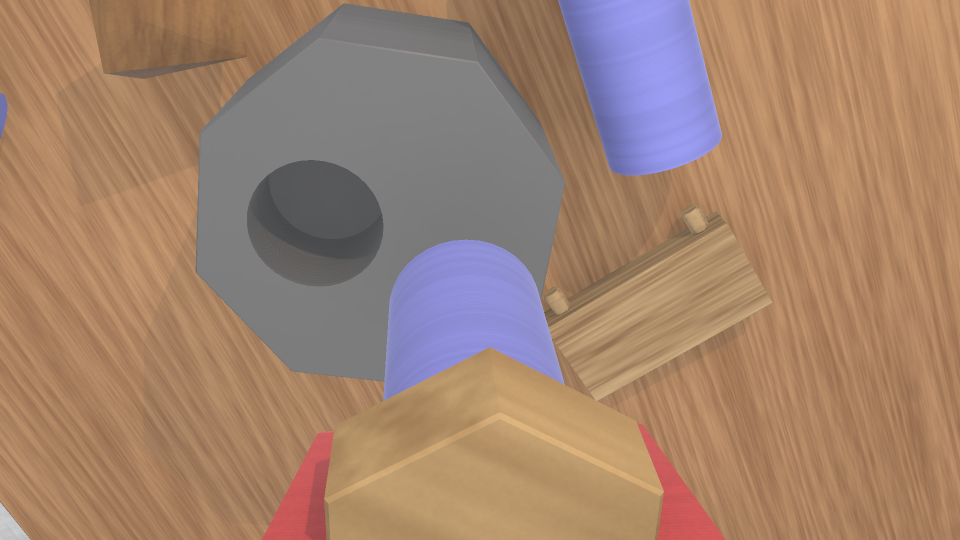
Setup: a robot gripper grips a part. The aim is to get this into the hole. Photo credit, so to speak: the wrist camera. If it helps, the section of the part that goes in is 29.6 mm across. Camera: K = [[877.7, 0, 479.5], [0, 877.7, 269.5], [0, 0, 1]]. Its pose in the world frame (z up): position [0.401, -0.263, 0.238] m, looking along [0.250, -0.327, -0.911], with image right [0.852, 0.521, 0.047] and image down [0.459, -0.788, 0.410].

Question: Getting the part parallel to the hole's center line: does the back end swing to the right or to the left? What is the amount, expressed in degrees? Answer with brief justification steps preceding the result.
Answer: Leading end at (464, 309)
50 mm back along its center line: (481, 466)
If it were straight, that would be at (475, 465)
The difference has a component of 6.5 px to the right
At about 6.85 px/mm, that's 6.5 / 6.85 = 0.9 mm
Its back end leans asin(0.9 / 50) = 1° that way, so its leading end points to the left
So: 1° left
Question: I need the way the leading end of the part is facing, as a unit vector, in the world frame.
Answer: [-0.02, -0.01, -1.00]
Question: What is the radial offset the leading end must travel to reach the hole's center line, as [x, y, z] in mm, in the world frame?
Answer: [-31.0, -11.1, 0.0]
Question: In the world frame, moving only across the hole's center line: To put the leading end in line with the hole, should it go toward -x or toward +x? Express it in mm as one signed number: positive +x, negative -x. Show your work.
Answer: Move to the right ≈ -32.9 mm, along [0.92, 0.38, 0.00]
Move further from the camera ≈ -1.5 mm, along [0.38, -0.92, 0.00]
x: -32.9 × 0.92 + -1.5 × 0.38 = -30.8 mm
So: -30.8
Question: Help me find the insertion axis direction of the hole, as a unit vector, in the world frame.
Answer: [0.00, 0.00, -1.00]
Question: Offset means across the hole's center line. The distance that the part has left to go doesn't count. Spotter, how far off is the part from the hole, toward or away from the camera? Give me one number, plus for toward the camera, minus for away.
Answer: -1.5 mm
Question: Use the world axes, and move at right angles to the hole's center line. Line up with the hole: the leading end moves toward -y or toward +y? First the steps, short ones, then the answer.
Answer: Move to the right ≈ -32.9 mm, along [0.92, 0.38, 0.00]
Move further from the camera ≈ -1.5 mm, along [0.38, -0.92, 0.00]
y: -32.9 × 0.38 + -1.5 × -0.92 = -11.1 mm
So: -y
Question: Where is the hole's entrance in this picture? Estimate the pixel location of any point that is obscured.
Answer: (315, 225)
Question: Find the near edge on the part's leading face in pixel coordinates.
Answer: (476, 240)
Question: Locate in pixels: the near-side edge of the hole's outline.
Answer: (321, 160)
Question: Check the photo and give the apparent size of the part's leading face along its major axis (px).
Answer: 150
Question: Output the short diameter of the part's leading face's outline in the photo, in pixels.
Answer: 133
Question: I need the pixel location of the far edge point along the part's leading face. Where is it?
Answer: (453, 373)
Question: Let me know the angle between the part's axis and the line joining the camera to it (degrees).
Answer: 27
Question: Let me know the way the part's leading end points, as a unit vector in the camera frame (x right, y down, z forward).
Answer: [-0.07, -0.41, 0.91]
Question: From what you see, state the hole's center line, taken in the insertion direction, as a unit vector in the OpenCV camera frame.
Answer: [-0.05, -0.41, 0.91]
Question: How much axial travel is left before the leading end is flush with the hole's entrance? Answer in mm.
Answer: 29.8 mm
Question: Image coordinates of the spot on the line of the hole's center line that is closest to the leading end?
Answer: (296, 281)
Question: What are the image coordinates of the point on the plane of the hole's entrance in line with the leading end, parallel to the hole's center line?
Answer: (460, 250)
